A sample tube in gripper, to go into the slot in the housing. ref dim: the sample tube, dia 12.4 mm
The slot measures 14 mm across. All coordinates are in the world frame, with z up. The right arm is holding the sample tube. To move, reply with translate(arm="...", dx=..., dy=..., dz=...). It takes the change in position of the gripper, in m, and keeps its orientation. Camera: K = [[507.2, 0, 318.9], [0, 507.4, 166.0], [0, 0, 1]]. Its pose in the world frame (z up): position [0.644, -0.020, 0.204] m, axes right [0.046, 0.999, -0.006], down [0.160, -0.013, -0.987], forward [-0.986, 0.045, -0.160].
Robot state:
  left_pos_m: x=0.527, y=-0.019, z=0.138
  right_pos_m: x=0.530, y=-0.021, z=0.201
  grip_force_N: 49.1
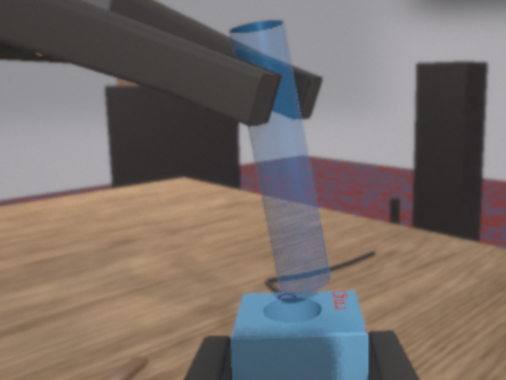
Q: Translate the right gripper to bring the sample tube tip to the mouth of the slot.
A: translate(arm="right", dx=0.001, dy=-0.003, dz=-0.006)
